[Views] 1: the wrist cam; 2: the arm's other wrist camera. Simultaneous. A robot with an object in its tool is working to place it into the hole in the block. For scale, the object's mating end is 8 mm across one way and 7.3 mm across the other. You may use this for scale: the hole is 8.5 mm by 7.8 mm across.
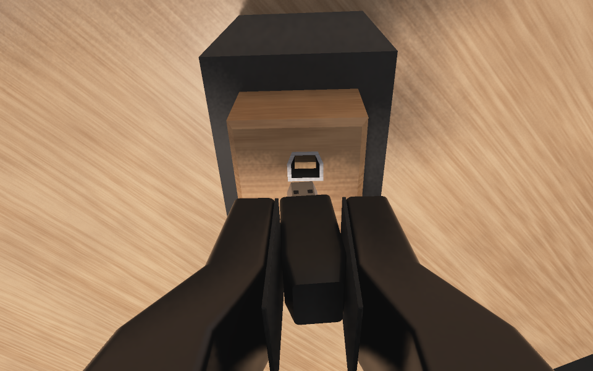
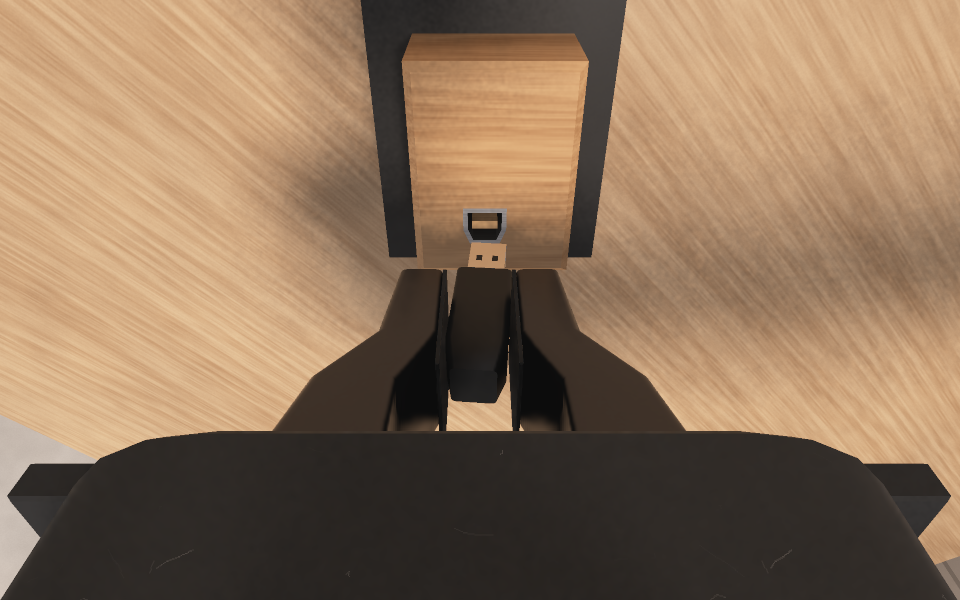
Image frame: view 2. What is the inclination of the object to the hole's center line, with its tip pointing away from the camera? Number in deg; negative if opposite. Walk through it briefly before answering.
Tip at [488, 255]
30 mm back along its center line: [477, 350]
If it were straight, that would be at [490, 339]
The difference has a component of 10.6 px away from the camera
At about 3.85 px/mm, that's 10.6 / 3.85 = 2.8 mm
Its back end leans asin(2.8 / 30) = 5° that way, so its tip points toward the camera
Answer: -5

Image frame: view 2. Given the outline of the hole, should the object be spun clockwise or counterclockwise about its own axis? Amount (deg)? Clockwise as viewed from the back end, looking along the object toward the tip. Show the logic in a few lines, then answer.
Across its tip, its midline runs from [471, 254] to [506, 255]
Matched to the hole, that would run from [471, 254] to [506, 255]
So it's rolled about 0°
Answer: 0°

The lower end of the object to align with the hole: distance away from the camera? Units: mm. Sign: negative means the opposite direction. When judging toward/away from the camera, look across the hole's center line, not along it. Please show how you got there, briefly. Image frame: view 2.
View 2: tip at [488, 255], hole at [484, 226]
View 1: tip at [301, 193], hole at [305, 166]
Let g be the gap along the axis, d the offset away from view 2's camera, and s the offset to the right in view 2
s ≈ 0.9 mm
In view 2 it looks 6.6 mm out along the axis: 0.5 g + 0.86 d - 0.01 s = 6.6
In view 1 it looks 7.1 mm out along the axis: 0.51 g - 0.86 d + 0.04 s = 7.1
Solving: g = 13.5 mm, d = -0.2 mm
Answer: 0.2

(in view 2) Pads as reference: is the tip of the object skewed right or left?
right

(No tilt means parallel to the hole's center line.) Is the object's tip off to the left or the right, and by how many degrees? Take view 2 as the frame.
The right, 5°

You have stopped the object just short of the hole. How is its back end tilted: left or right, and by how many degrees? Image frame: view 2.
Left, 5°
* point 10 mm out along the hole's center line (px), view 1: [305, 185]
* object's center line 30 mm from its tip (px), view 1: [313, 268]
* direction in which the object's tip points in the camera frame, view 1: [-0.06, -0.47, 0.88]
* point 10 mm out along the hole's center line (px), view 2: [485, 247]
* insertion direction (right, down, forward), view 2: [0.00, -0.61, 0.80]
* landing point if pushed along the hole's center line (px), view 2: [488, 225]
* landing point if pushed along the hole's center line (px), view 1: [302, 167]

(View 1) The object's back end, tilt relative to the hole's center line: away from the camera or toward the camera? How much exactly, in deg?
toward, 6°

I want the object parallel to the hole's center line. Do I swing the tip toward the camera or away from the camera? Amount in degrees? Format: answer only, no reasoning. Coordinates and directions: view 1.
toward, 6°
